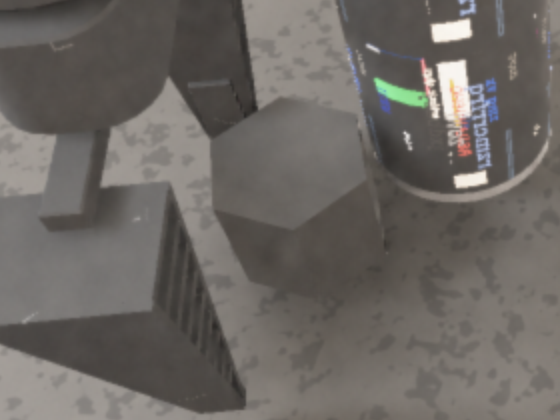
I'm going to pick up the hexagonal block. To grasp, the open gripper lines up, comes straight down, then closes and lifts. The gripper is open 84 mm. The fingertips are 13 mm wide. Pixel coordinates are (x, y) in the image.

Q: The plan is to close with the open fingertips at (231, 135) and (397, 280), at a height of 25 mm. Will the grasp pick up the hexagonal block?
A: Yes
